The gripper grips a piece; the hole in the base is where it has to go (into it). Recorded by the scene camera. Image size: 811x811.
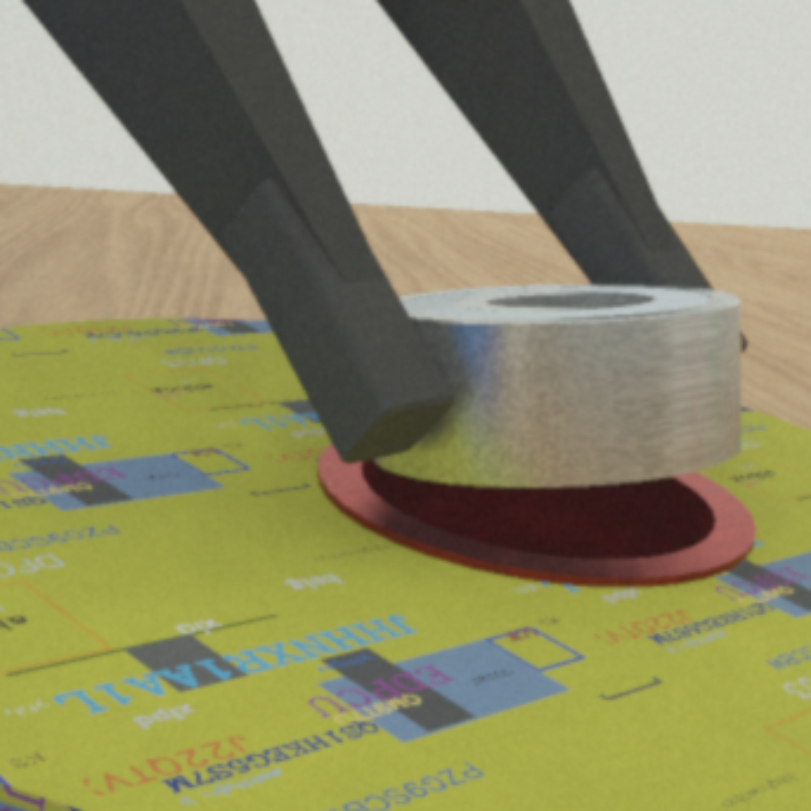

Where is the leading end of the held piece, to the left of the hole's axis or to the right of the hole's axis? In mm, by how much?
right, 1.3 mm
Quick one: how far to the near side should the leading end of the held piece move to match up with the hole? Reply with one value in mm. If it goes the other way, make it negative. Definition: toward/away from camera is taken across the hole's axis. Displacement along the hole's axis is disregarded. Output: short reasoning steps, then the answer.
Leading end at (558, 447), hole at (540, 488)
Gap along the axis ≈ 7.6 mm
Pushed straight in, it lands at (548, 508)
Its miss has a component of 17.9 px to the near side
Scale that way ≈ 2.71 px/mm
Offset = 17.9 / 2.71 = 6.6 mm
So: -6.6
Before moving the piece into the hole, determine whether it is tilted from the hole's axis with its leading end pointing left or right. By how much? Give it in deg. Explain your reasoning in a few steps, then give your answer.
Leading end at (558, 447)
10 mm back along its center line: (557, 364)
If it were straight, that would be at (572, 367)
The difference has a component of 16.1 px left
At about 8.48 px/mm, that's 16.1 / 8.48 = 1.9 mm
Its back end leans asin(1.9 / 10) = 11° that way, so its leading end points right
So: right, 11°
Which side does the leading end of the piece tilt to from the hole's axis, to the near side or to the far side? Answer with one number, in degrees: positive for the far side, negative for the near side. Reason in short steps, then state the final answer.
If it were straight, the piece would be seen about 73° from end-on
It's seen about 79° from end-on
Its back end leans 79 - 73 = 6° to the far side, so its leading end points to the near side
So: -6
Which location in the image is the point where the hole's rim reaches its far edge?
(550, 437)
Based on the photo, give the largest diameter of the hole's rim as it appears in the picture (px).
358 px
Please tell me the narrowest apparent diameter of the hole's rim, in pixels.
116 px
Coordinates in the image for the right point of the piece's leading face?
(740, 443)
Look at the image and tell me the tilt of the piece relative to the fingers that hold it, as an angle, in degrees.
40°
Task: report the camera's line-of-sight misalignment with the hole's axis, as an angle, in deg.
71°
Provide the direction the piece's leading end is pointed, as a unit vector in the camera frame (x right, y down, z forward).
[0.01, 1.00, 0.06]
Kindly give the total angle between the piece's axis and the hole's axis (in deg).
13°
